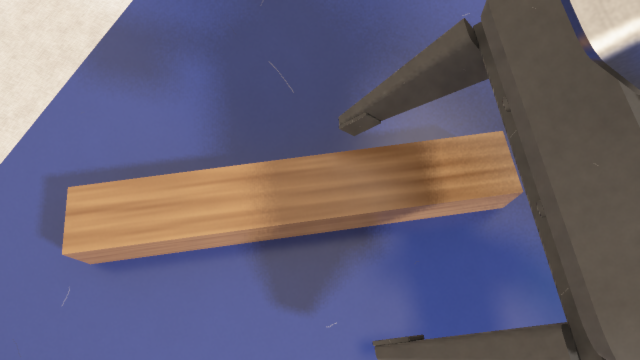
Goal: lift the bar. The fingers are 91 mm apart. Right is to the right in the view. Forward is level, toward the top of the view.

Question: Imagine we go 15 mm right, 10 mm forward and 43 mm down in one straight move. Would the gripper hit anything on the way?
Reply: Yes.
